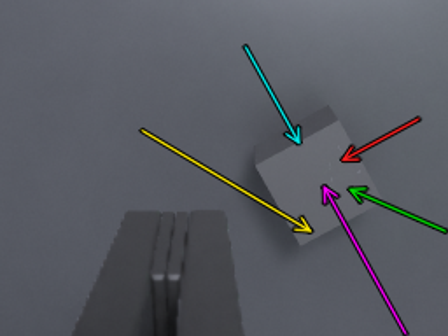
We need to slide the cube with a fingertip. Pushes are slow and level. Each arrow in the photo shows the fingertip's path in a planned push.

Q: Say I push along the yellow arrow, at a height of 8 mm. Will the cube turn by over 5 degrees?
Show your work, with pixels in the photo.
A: The push goes from (141, 130) to (310, 230).
In the photo, it goes mostly right.
The center of mass is at (315, 172). Projected to the push's height, it's at (313, 168).
The push's line passes below the center of mass.
Pushing right, below the center of mass, turns it counterclockwise.
Answer: Yes.
